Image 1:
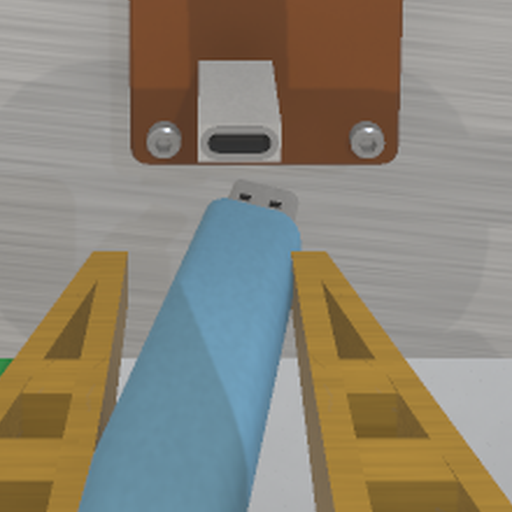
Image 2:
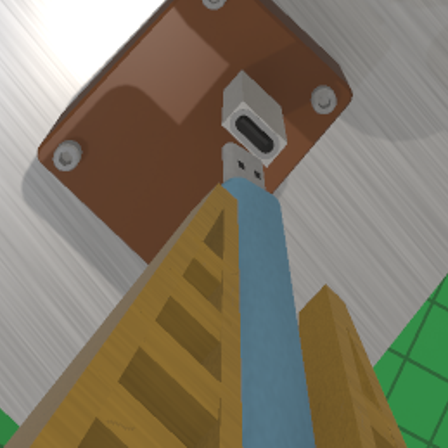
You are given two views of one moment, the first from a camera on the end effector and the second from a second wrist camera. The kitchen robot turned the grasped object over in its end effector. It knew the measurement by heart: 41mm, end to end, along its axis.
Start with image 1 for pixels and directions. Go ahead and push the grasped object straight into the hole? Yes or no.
No. Swing the grasped object's tail end 16 degrees right and 14 degrees away from the camera, pivoting on its tip. Move the grasped object 2.9 mm left. Then slide it straight in.
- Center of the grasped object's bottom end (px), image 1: (265, 194)
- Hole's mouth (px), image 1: (239, 143)
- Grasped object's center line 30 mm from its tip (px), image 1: (184, 439)
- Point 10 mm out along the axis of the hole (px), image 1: (243, 210)
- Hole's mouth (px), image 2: (254, 134)
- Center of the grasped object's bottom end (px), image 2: (242, 154)
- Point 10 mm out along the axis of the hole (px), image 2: (257, 170)
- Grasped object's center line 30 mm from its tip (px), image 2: (264, 432)
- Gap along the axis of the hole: 8.4 mm
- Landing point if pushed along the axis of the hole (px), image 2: (241, 125)
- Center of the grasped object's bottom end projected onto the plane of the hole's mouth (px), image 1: (260, 140)
